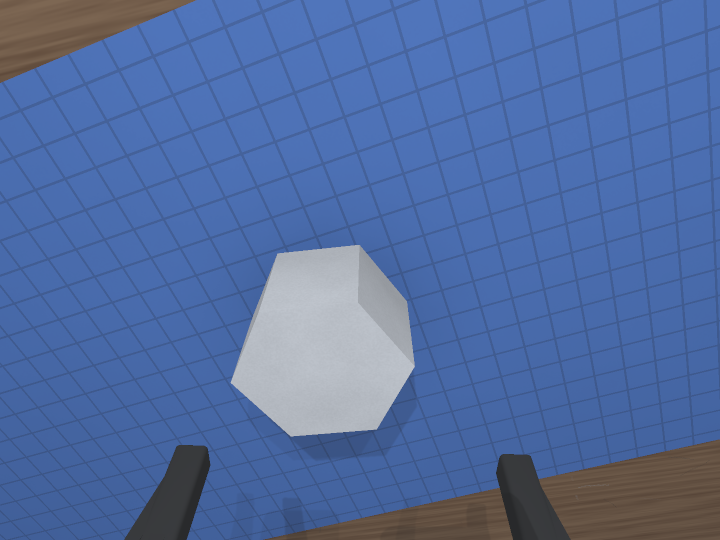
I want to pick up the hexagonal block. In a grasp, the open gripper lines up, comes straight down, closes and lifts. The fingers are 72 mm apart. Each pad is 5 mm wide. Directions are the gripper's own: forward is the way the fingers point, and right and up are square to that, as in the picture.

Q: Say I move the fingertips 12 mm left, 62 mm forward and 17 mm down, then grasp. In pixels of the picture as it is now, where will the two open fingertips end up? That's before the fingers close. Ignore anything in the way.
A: [225, 353] and [420, 359]

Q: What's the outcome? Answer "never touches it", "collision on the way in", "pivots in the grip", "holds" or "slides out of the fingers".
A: holds

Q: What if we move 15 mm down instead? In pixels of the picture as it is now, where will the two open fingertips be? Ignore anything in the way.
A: [215, 495] and [488, 503]

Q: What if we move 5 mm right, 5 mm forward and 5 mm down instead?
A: [235, 453] and [509, 461]

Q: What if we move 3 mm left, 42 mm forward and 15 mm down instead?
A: [239, 387] and [455, 394]

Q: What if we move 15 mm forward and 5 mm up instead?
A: [221, 398] and [488, 405]

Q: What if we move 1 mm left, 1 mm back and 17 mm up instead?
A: [197, 405] and [505, 414]

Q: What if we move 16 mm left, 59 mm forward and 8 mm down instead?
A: [209, 339] and [412, 345]
